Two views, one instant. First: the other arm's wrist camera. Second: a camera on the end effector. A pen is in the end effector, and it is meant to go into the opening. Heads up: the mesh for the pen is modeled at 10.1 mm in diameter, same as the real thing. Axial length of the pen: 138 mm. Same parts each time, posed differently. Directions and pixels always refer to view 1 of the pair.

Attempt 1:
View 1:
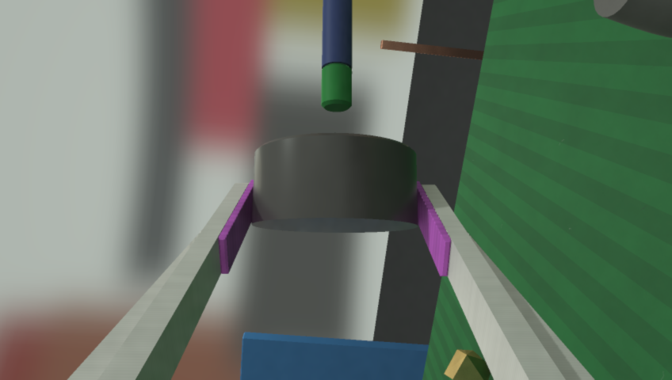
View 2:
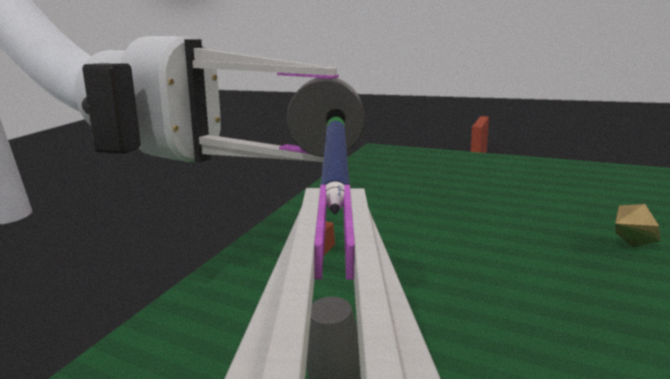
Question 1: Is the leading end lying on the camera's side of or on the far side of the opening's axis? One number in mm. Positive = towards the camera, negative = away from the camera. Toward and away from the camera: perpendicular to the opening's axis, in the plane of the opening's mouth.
0.0

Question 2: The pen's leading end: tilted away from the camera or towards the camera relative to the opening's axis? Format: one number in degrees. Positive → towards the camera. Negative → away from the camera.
0
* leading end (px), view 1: (336, 107)

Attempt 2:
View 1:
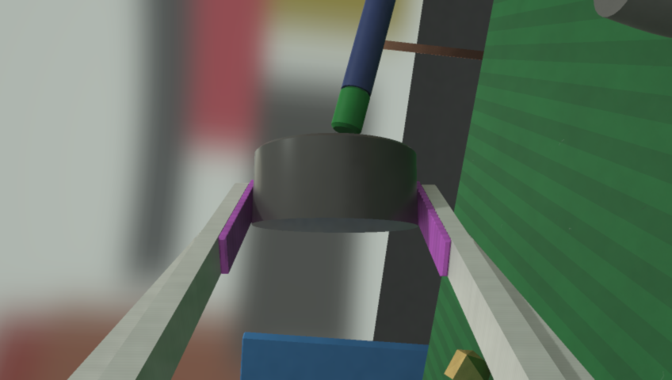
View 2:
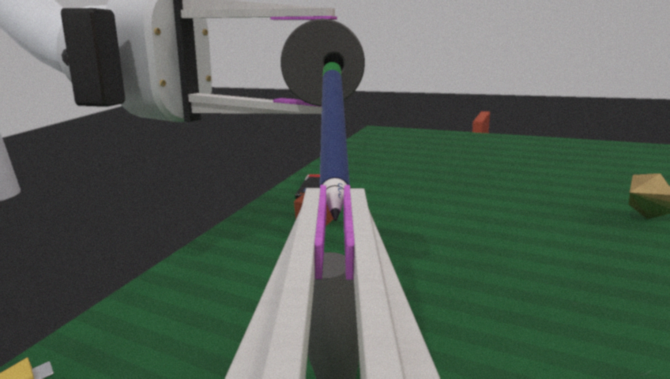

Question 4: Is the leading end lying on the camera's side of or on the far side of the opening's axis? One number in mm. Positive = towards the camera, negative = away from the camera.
0.9

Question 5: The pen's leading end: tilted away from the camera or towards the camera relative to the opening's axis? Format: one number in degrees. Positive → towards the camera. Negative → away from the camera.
1
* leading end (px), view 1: (345, 131)

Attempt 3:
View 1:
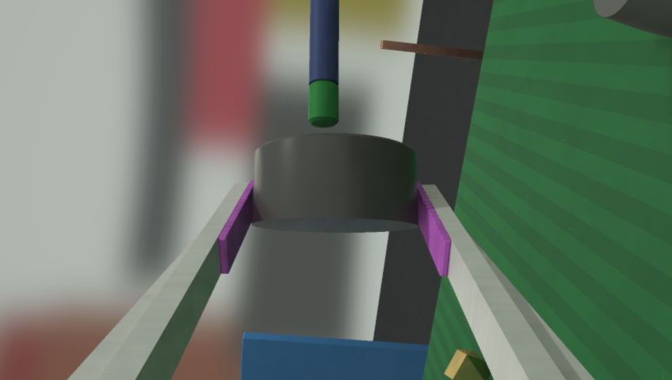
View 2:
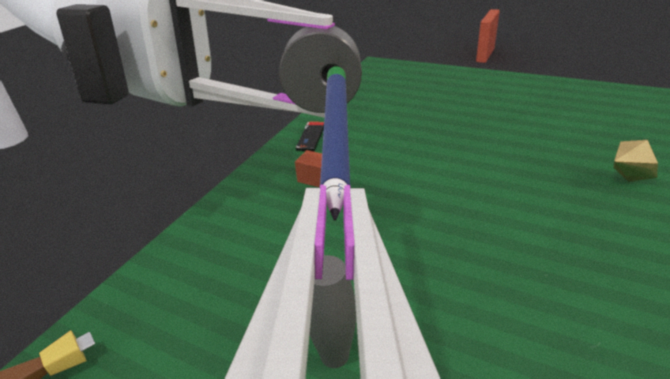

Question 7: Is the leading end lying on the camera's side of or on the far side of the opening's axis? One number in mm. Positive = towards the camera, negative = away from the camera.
-3.0

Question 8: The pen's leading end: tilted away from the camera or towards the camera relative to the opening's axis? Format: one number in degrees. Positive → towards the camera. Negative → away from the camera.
0
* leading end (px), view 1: (323, 124)

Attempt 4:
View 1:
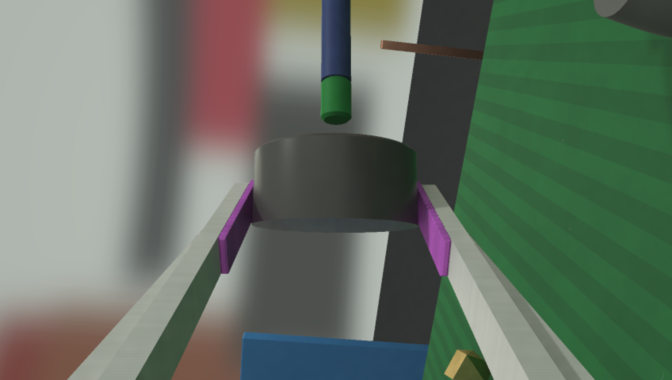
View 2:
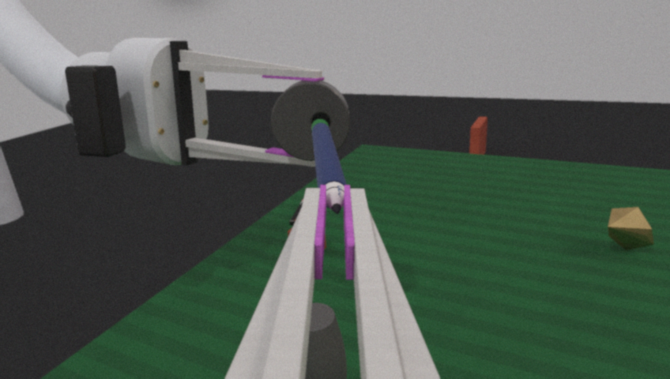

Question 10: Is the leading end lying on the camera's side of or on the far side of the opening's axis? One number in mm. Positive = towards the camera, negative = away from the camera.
0.1

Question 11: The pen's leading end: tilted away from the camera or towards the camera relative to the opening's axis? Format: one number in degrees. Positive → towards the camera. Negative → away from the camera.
4
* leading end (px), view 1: (336, 120)
